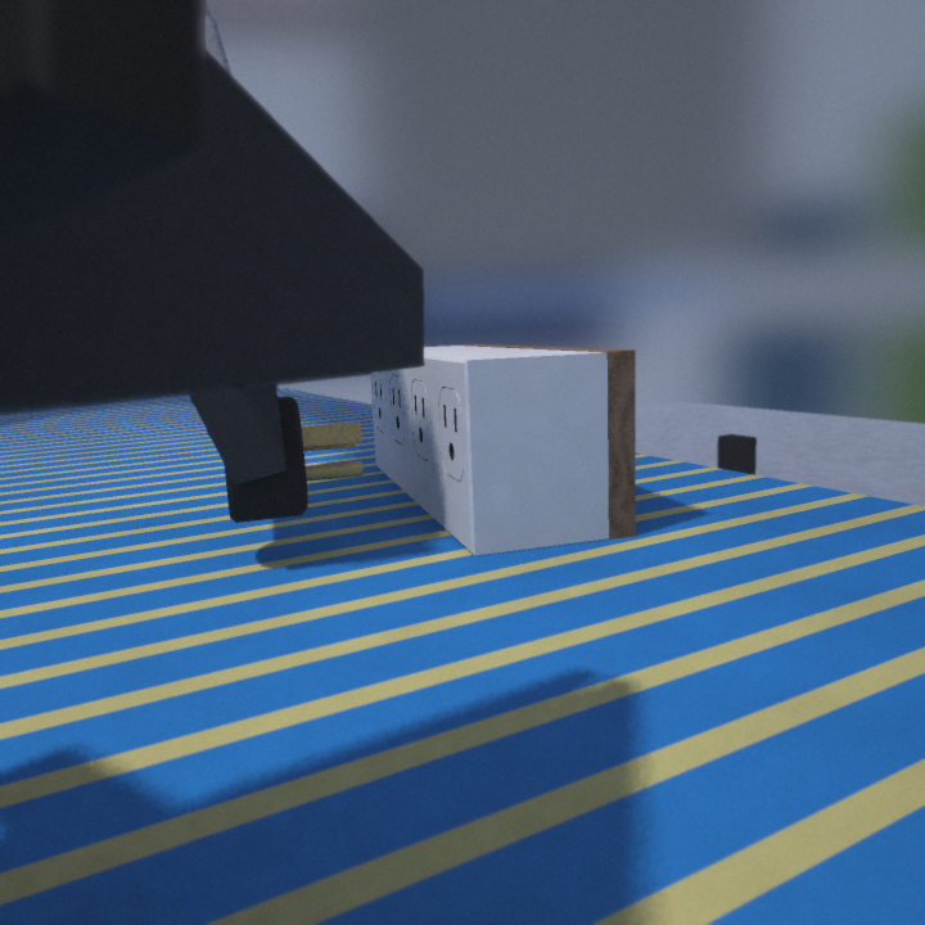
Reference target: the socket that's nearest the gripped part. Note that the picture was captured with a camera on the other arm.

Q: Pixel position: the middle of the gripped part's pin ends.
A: (360,450)
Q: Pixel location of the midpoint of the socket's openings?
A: (450,433)
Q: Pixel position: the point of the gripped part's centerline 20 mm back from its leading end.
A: (297,456)
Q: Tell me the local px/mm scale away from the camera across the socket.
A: 0.8
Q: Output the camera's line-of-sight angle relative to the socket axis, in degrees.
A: 75°
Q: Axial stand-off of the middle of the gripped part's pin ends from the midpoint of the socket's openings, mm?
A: 29 mm
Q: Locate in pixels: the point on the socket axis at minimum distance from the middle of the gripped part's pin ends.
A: (361,441)
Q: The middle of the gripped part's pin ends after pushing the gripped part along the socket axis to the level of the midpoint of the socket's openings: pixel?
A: (447,443)
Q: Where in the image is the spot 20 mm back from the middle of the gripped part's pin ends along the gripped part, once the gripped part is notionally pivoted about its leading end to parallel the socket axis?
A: (297,455)
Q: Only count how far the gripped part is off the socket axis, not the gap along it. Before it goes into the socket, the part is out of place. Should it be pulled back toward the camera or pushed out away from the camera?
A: Pulled back
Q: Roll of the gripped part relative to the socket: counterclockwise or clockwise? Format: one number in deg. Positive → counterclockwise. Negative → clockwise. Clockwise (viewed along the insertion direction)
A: +15
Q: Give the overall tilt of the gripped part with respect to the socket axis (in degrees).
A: 1°
